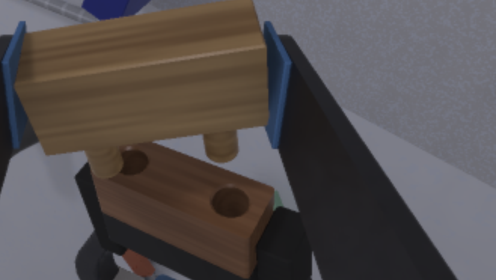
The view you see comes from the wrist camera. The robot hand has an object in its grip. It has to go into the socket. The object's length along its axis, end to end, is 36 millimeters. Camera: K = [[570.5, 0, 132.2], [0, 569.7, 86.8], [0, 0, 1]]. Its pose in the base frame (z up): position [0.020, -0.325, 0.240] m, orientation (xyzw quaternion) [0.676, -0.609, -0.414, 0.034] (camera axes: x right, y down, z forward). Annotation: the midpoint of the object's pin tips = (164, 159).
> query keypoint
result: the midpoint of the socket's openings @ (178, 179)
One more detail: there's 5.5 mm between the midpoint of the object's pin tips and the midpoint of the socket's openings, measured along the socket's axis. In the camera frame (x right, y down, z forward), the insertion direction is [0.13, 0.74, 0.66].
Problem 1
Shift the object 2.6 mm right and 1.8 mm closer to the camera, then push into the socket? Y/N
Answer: No. Tilt the object's back end 3 degrees right and 2 degrees farther from the camera, pivoting on its leading end. Roll it 33 degrees clockwise, as seen from its back end. Then make that move, and push it straight in.
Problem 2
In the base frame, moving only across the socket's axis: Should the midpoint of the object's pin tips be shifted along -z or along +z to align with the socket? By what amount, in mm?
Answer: 0.1 mm +z
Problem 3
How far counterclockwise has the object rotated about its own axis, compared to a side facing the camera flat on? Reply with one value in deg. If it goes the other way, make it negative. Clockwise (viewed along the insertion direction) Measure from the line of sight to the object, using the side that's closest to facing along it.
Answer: -7
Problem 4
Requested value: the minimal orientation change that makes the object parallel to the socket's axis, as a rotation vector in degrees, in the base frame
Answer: [0, 4, -1]
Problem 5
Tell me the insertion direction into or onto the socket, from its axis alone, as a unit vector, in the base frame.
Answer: [-1.00, 0.00, -0.09]
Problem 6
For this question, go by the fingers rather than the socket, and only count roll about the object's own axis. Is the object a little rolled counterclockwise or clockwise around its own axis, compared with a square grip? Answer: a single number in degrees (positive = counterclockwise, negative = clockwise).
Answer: 1
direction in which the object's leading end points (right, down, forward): [0.19, 0.71, 0.68]
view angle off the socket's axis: 39 degrees
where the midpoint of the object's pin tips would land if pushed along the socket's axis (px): (166, 174)
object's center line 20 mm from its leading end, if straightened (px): (154, 93)
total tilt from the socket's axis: 4 degrees
